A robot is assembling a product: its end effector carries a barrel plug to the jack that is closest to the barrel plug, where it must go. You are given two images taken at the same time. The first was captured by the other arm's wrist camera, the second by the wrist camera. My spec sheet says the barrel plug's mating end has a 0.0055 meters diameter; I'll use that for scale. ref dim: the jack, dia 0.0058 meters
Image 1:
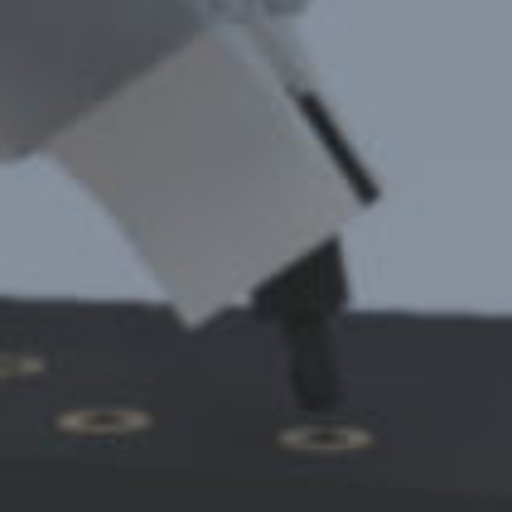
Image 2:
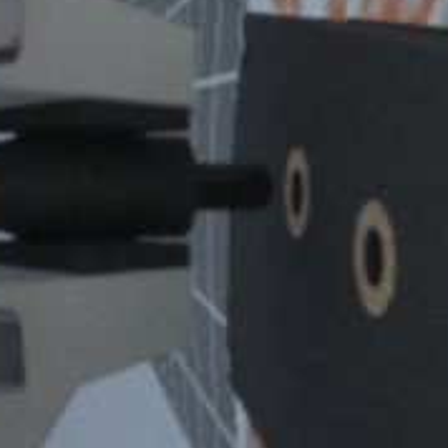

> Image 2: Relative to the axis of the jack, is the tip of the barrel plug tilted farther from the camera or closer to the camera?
Farther
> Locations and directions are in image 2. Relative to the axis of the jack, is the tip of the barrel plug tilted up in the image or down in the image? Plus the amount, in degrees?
Up, 0.5 degrees
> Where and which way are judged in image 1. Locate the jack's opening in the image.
(325, 438)
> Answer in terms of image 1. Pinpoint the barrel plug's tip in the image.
(321, 406)
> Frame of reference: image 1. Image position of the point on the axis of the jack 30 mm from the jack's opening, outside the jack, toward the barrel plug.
(325, 173)
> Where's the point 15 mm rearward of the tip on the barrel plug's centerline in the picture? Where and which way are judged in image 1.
(296, 276)
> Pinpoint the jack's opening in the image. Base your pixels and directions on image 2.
(296, 192)
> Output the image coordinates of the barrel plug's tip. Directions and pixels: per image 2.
(267, 187)
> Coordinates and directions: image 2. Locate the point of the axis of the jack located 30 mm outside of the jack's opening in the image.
(48, 190)
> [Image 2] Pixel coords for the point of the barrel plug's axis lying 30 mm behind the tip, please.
(18, 186)
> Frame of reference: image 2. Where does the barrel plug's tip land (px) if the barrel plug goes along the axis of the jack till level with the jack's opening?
(297, 187)
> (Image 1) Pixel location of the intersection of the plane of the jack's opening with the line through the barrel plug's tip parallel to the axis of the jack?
(322, 439)
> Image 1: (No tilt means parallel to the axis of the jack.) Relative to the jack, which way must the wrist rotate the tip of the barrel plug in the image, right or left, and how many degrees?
Left, 10.9 degrees
